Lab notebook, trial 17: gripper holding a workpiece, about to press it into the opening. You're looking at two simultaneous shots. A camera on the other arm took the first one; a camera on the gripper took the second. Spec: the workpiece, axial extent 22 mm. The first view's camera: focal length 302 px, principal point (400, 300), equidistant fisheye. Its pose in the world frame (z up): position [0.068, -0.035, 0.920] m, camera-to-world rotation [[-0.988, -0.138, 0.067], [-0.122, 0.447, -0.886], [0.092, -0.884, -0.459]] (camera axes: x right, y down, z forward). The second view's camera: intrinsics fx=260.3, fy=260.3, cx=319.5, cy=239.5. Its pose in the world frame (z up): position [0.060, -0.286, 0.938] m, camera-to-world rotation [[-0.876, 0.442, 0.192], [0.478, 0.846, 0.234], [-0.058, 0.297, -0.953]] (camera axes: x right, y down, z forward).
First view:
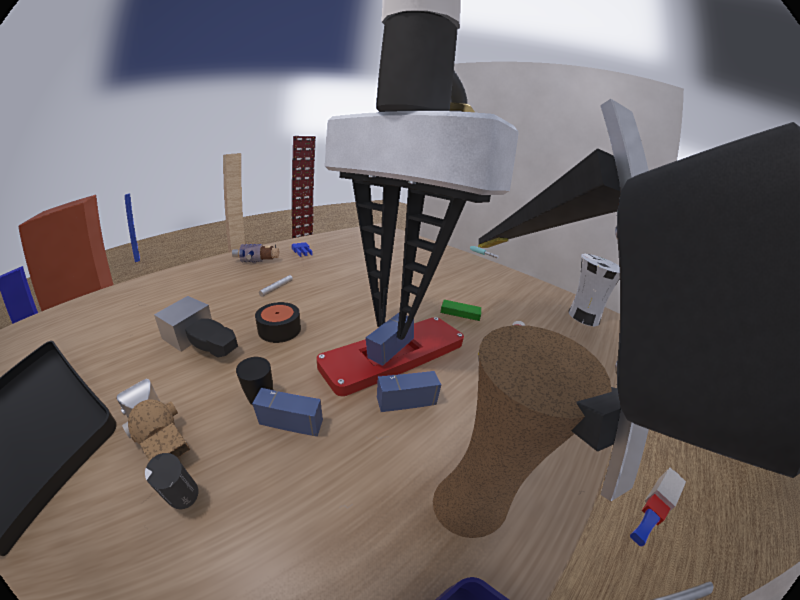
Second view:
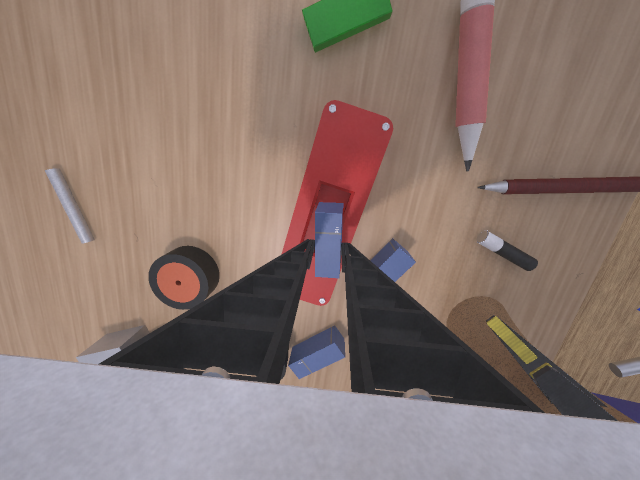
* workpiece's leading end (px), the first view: (391, 348)
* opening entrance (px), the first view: (391, 348)
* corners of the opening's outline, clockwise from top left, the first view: (361, 350), (406, 334), (420, 346), (374, 364)
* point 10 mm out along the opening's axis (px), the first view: (392, 339)
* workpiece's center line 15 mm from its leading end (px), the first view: (390, 334)
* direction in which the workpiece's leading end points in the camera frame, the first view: [0.02, 0.86, 0.51]
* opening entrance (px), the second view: (325, 222)
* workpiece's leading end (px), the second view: (330, 233)
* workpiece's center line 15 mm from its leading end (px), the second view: (328, 242)
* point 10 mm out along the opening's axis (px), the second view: (324, 226)
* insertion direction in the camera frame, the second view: [0.06, -0.30, 0.95]
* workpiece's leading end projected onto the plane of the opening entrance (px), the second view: (330, 231)
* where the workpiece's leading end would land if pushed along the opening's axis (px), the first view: (391, 353)

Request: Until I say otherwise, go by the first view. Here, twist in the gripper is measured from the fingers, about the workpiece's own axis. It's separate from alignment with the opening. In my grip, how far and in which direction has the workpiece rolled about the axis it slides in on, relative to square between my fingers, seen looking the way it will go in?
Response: 3.5° counterclockwise

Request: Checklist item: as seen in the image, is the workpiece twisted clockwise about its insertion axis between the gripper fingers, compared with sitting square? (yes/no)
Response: No

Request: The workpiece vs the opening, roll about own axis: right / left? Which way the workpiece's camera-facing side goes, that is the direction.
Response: right

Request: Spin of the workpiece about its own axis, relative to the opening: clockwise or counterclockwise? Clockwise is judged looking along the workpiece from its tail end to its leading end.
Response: counterclockwise

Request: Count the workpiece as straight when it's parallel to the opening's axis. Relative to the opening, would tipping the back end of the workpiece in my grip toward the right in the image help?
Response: Yes

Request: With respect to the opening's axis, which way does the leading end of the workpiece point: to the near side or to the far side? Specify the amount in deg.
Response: 3.7° to the far side

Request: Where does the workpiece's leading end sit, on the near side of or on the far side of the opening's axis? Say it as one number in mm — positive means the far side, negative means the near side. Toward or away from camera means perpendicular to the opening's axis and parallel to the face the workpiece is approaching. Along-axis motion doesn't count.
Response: -7.3

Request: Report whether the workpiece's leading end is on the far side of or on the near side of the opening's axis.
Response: near side

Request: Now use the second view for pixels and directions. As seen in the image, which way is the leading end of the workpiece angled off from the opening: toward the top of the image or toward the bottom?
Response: top

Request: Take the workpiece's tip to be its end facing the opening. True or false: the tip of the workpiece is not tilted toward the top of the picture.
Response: False
